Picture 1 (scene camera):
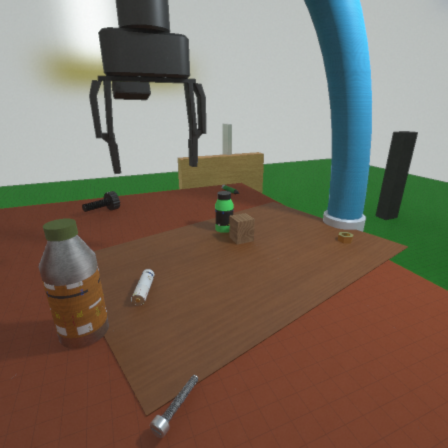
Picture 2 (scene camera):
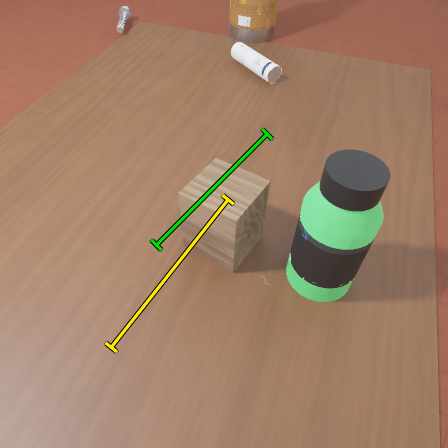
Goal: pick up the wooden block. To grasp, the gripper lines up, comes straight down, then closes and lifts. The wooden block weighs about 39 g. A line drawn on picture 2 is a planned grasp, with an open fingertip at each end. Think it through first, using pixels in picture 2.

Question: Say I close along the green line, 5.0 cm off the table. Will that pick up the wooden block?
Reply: Open fingertips: [156, 245] and [267, 134]
Way in: clear.
Between the pads: nothing. They close 0.3 cm short of it.
Answer: No.
